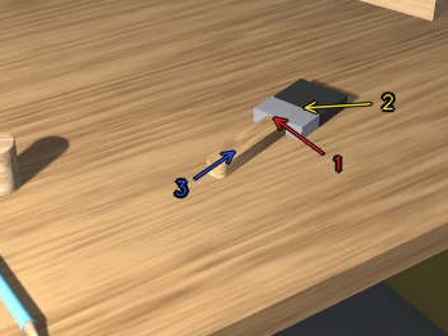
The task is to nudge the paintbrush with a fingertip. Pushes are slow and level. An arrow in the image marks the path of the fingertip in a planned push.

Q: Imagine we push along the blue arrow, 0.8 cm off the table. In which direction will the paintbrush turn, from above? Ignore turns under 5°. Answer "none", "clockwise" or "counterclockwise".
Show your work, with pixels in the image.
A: The push goes from (195, 178) to (233, 152).
In the image, it goes mostly right.
The center of mass is at (282, 120).
The push's line passes through the center of mass.
Pushing right, through the center of mass, slides it with almost no turn.
Answer: none
